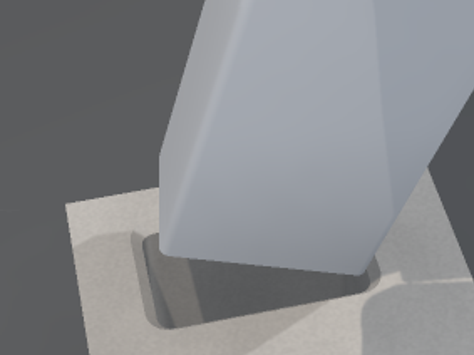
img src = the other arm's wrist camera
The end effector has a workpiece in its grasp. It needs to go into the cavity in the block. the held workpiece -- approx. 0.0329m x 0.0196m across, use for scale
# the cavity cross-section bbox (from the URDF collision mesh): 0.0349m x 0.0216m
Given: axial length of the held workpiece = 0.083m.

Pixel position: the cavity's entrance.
(253, 255)
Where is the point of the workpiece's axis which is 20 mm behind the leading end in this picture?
(294, 139)
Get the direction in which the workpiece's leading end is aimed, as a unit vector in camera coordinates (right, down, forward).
[-0.24, 0.42, 0.87]
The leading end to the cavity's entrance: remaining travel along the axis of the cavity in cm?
0.89 cm
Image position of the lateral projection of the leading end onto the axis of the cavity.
(250, 216)
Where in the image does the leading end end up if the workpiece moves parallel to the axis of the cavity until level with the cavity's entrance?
(264, 253)
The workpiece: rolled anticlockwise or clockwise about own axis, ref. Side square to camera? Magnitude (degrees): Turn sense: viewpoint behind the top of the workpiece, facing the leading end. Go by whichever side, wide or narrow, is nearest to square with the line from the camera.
anticlockwise, 21°
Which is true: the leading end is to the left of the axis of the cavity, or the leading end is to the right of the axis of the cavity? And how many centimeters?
right, 0.19 cm
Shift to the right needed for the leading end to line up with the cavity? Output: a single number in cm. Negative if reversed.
-0.19
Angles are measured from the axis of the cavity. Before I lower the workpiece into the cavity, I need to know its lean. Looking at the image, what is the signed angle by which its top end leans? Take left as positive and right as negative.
-16°
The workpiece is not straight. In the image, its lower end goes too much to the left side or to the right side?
left
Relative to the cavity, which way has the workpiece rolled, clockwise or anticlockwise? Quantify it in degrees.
clockwise, 9°
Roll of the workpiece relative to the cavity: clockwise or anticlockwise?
clockwise
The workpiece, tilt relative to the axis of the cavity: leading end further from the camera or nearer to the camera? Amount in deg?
further, 13°
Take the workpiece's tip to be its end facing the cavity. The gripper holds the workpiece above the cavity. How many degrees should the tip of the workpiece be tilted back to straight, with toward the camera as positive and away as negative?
+13°
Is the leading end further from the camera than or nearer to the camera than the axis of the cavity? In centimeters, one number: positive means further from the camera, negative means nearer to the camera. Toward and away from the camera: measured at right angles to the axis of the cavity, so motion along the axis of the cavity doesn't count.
0.04
